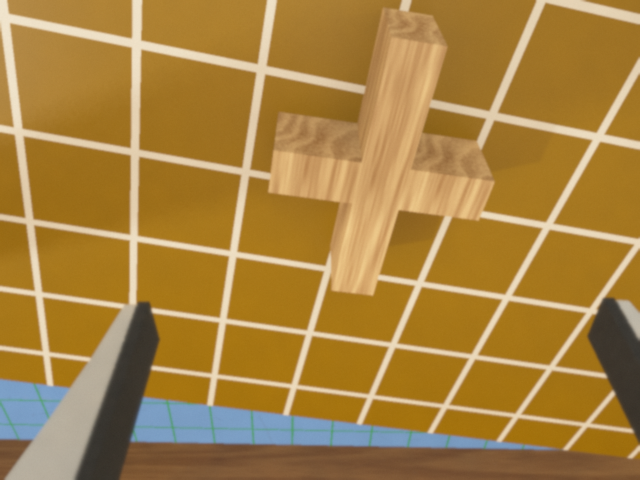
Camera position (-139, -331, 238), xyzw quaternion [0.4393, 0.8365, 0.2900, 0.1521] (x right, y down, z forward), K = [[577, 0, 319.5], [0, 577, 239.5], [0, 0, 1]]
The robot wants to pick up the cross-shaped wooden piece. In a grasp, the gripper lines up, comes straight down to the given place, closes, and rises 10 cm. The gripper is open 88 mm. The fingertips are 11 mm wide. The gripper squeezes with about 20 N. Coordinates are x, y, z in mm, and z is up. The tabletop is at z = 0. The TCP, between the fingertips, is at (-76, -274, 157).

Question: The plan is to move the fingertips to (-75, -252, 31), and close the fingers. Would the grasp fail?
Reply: No

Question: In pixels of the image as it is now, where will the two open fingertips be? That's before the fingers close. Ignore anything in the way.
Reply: (281, 107) and (509, 105)
